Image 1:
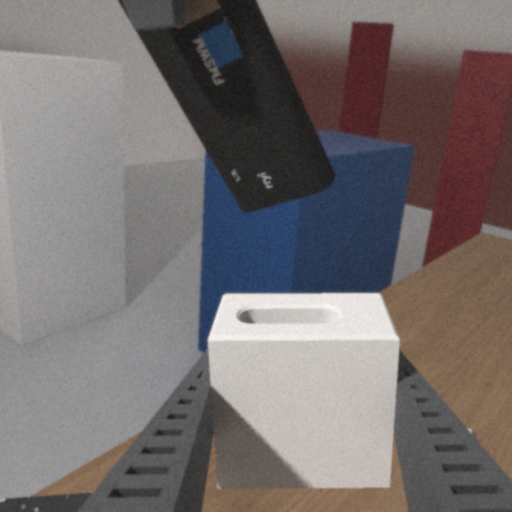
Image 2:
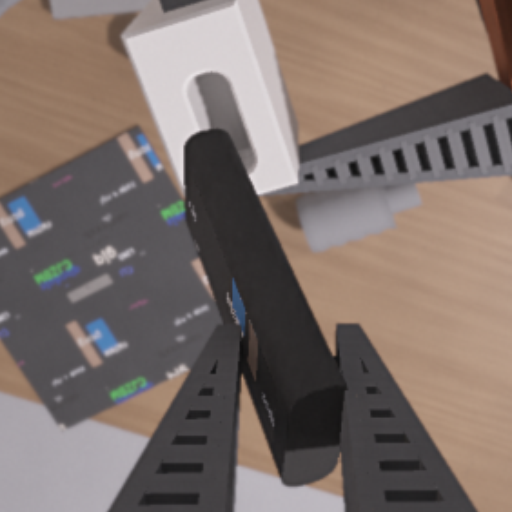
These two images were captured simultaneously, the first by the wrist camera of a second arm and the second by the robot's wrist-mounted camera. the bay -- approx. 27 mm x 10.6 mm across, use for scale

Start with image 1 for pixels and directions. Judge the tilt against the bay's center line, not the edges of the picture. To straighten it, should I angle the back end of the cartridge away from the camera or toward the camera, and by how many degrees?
Away from the camera, 14 degrees
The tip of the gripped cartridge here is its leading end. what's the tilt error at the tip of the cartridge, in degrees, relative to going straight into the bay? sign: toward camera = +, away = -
-14°
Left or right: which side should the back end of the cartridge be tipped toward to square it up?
Right
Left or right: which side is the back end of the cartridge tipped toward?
Left
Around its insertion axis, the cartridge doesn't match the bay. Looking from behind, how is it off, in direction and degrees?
Clockwise by 18°
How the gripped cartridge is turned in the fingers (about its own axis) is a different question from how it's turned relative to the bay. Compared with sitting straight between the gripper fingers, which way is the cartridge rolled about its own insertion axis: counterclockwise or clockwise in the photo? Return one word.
clockwise
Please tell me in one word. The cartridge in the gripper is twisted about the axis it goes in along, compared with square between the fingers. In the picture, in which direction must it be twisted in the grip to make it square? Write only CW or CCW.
CCW
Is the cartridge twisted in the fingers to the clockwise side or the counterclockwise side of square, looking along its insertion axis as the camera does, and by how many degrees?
the clockwise side, 3 degrees
